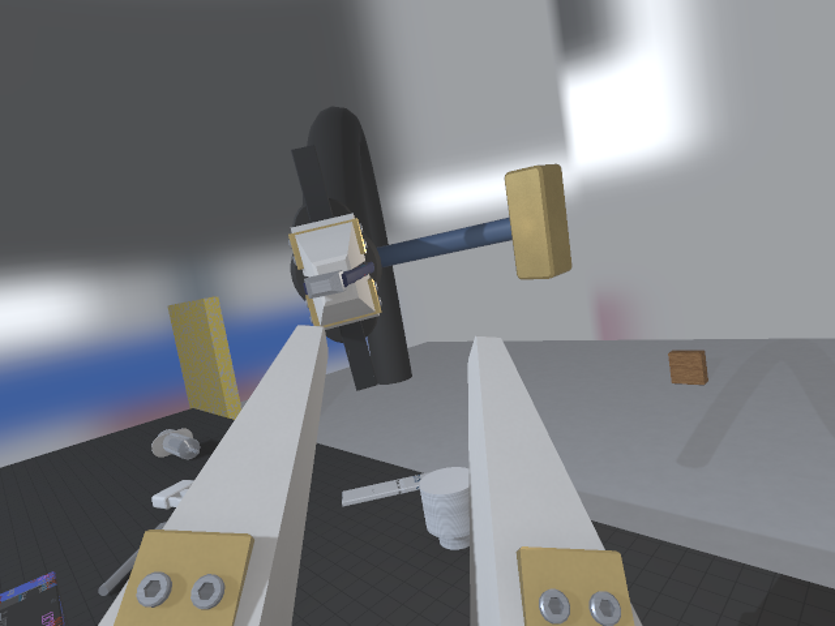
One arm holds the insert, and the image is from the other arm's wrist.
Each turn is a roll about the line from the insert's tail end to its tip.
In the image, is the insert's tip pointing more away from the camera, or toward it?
Toward
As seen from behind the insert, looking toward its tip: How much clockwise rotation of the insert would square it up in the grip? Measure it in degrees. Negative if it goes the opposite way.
+1.1
